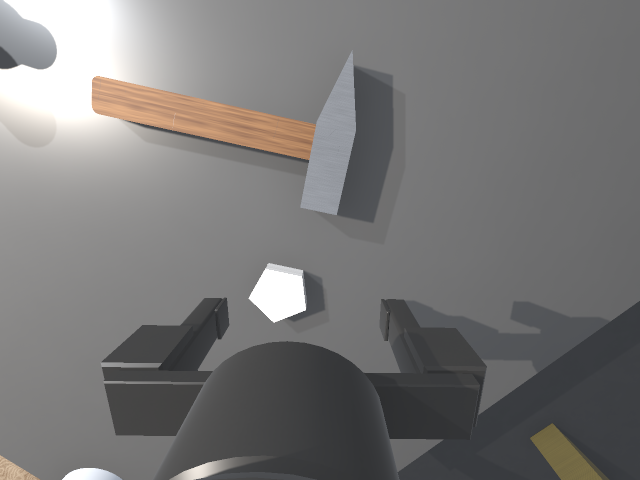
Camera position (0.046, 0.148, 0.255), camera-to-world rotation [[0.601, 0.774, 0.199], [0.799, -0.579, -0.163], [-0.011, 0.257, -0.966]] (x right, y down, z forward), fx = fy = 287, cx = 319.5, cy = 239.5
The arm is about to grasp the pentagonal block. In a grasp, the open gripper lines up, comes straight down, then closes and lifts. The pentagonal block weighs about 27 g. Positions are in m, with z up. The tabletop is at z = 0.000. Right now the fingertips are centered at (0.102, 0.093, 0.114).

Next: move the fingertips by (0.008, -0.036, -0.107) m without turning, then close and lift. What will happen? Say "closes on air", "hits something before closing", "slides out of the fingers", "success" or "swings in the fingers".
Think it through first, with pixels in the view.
Open fingertips: (241, 281) and (330, 282)
Their height above the table: 0.007 m
Way in: clear.
The fingers overlap it by 0.009 m from their tips.
Width at the pads: 0.047 m
Once gripped, the pads press on it about 20° from head-on.
Weight: about 27 g
Center of mass: (280, 291), 0.009 m horizontally from the middle of where it's gripped
The pads can hold that.
Answer: success

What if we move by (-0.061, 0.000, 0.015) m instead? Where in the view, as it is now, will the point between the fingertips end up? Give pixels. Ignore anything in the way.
(219, 231)

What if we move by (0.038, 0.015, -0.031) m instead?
(359, 317)
